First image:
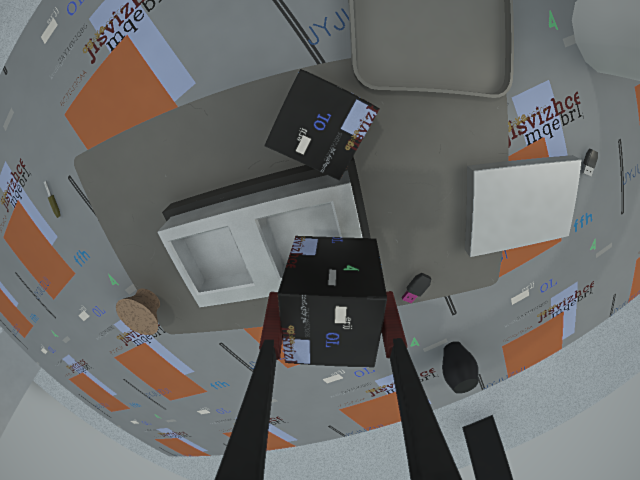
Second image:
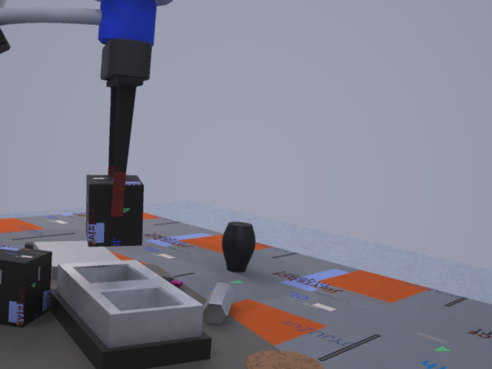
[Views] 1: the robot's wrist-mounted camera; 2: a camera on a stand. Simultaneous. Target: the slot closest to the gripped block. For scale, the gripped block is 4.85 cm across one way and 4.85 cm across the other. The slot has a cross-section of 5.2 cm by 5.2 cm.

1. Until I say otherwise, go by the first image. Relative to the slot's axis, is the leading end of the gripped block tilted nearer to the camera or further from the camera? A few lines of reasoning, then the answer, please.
If it were straight, the gripped block would be seen about 36° from end-on
It's seen about 34° from end-on
Its tail end leans 36 - 34 = 2° nearer to the camera, so its leading end points further from the camera
=> further
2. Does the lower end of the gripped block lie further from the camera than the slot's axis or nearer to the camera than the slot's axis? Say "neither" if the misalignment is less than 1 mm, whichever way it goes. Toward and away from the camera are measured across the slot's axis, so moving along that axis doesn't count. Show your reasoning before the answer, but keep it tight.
The first image: leading end at (334, 270), slot at (303, 244)
The second image: leading end at (113, 239), slot at (110, 272)
Let g be the gap along the axis, d the offset away from the first image's camera, and s the offset to the right in the first image
s ≈ 21.5 mm
In the first image it looks 14.1 mm out along the axis: 0.52 g + 0.85 d - 0.08 s = 14.1
In the second image it looks 31.8 mm out along the axis: 0.96 g + 0.02 d + 0.27 s = 31.8
Solving: g = 27.0 mm, d = 2.1 mm
=> further
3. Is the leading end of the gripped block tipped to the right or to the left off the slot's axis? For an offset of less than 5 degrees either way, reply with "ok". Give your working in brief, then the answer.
Leading end at (334, 270)
50 mm back along its center line: (331, 325)
If it were straight, that would be at (337, 328)
The difference has a component of 5.8 px to the left
At about 1.98 px/mm, that's 5.8 / 1.98 = 2.9 mm
Its tail end leans asin(2.9 / 50) = 3° that way, so its leading end points to the right
=> ok
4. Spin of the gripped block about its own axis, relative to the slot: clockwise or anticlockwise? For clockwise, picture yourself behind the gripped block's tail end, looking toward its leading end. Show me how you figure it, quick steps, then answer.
Across its leading end, its midline runs from (297, 268) to (371, 271)
Matched to the slot, that would run from (299, 276) to (371, 264)
So it's rolled about 14° clockwise
=> clockwise
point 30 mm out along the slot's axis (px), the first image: (300, 269)
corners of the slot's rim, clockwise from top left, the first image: (257, 220), (331, 203), (347, 266), (280, 279)
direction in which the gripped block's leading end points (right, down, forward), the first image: [0.07, -0.47, 0.88]
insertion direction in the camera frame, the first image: [0.02, -0.51, 0.86]
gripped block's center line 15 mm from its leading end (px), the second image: (113, 223)
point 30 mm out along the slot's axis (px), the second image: (112, 241)
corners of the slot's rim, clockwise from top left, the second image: (74, 267), (127, 264), (147, 278), (91, 282)
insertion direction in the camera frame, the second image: [-0.08, 0.99, 0.12]
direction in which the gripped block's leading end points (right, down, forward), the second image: [-0.06, 0.98, 0.18]
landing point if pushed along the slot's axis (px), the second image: (111, 266)
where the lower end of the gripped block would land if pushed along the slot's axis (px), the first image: (333, 248)
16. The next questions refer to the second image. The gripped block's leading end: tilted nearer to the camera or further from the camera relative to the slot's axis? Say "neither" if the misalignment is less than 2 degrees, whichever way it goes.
further
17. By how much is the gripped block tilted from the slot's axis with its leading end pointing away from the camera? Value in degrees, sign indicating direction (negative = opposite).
4
